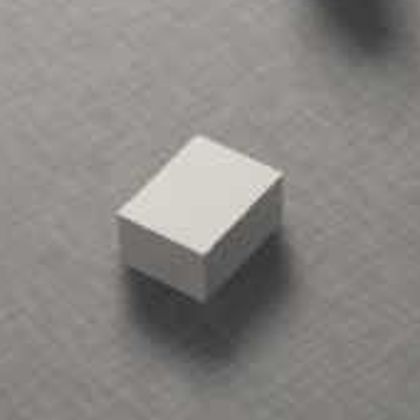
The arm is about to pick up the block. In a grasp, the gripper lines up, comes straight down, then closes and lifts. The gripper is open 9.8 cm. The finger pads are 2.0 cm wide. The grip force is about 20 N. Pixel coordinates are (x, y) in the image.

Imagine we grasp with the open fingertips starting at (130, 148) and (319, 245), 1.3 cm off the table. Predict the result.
It's held firmly, and lifts cleanly.
